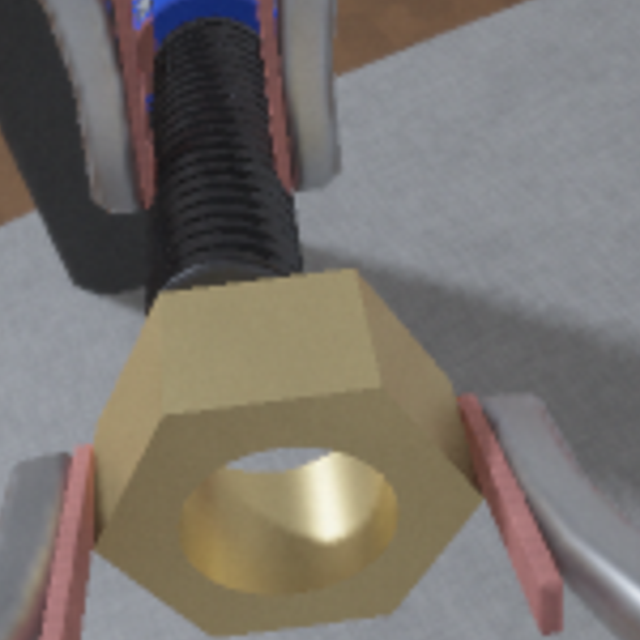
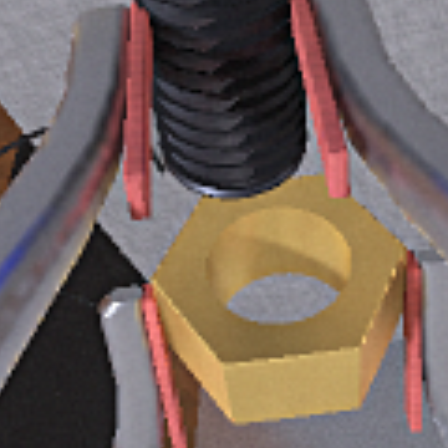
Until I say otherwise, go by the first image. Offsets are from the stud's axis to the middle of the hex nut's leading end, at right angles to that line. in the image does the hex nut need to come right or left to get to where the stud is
left

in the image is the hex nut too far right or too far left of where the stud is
too far right

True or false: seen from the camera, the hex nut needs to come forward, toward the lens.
False

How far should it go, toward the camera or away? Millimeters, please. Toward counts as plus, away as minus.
-6.3 mm

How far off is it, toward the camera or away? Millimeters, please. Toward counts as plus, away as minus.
+6.3 mm
